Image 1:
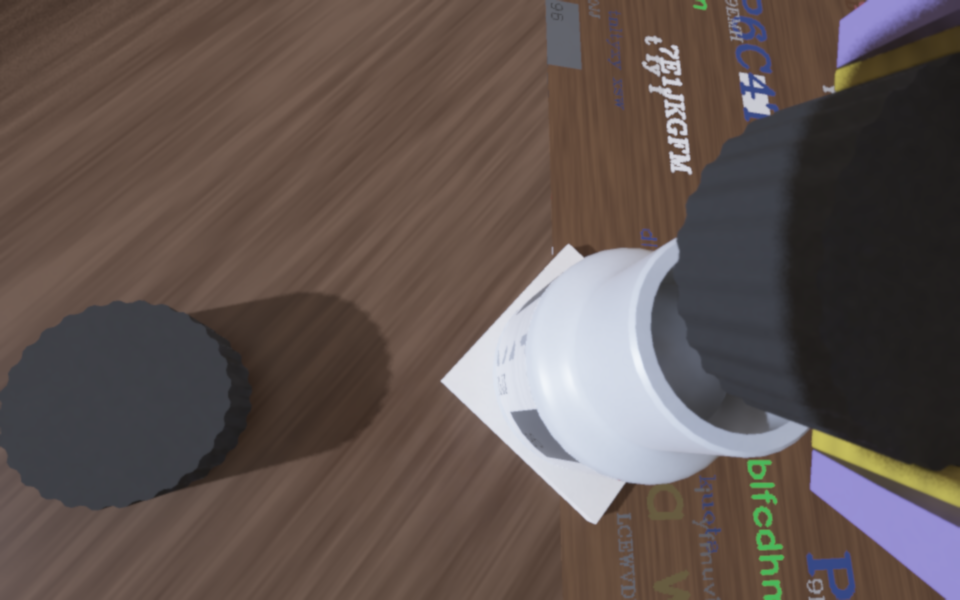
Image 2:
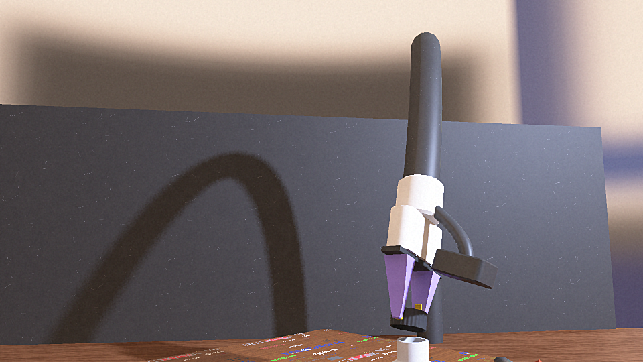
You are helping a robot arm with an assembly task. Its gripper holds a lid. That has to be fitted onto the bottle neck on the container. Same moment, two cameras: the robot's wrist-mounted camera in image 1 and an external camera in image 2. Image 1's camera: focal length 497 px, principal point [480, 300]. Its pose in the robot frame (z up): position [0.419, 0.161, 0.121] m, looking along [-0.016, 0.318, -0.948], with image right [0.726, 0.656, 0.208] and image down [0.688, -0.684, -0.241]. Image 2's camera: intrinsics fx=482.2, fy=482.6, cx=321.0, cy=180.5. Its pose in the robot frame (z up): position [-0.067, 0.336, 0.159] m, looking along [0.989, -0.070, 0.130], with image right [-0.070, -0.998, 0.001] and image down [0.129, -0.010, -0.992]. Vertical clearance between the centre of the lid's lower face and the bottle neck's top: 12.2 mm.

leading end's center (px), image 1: [803, 264]
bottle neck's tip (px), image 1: [737, 336]
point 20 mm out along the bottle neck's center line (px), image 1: [869, 303]
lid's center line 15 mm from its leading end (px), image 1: [945, 267]
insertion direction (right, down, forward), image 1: [-0.21, 0.24, 0.95]
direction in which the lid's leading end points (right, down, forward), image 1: [-0.27, -0.09, 0.96]
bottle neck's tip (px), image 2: [412, 339]
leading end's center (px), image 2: [407, 328]
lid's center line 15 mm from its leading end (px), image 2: [409, 313]
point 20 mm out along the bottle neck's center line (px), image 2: [411, 319]
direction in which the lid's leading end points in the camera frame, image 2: [-0.17, 0.90, -0.41]
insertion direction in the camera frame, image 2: [0.00, 0.99, -0.13]
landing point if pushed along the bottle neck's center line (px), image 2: [408, 340]
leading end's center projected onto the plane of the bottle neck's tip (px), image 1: [734, 289]

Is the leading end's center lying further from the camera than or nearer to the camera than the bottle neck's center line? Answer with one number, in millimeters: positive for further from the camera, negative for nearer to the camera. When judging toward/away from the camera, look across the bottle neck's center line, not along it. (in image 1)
+2.7

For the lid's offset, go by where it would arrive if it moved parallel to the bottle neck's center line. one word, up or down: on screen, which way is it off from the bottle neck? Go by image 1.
up

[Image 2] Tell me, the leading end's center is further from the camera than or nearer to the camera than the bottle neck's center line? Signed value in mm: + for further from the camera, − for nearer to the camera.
-5.4

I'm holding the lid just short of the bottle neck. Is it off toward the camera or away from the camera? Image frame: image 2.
It's off toward the camera.
